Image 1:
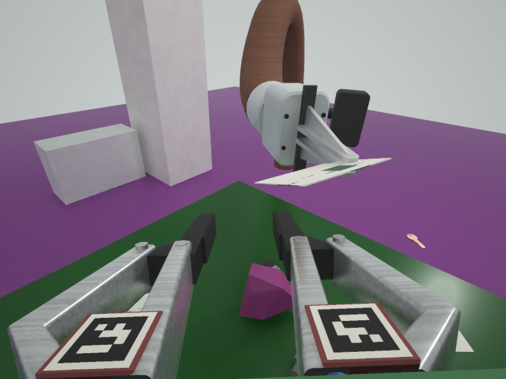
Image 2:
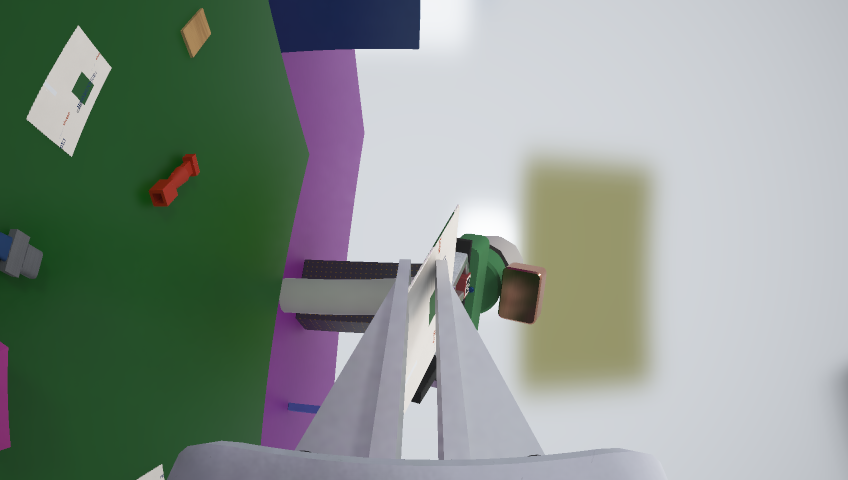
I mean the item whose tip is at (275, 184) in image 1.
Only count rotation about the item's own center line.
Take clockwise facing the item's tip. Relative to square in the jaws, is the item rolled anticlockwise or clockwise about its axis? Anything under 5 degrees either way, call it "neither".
anticlockwise

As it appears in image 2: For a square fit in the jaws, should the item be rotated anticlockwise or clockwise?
anticlockwise

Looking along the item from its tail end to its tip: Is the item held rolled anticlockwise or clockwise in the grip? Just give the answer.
clockwise

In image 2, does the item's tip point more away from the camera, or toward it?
away

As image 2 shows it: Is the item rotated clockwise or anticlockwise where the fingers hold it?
clockwise
